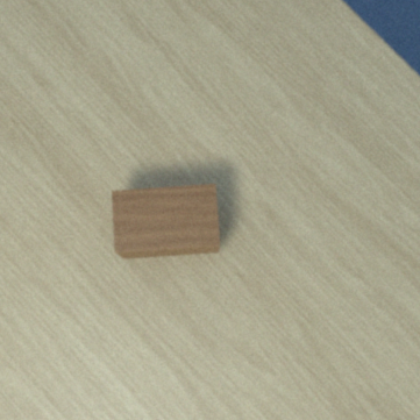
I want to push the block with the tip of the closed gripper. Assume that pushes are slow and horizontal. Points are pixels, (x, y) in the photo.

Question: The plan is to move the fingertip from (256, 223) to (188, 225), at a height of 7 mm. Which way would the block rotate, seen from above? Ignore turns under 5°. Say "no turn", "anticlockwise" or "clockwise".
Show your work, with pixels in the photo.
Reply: In the photo, it goes mostly left.
The center of mass is at (167, 223).
The push's line passes through the center of mass.
Pushing left, through the center of mass, slides it with almost no turn.
Answer: no turn
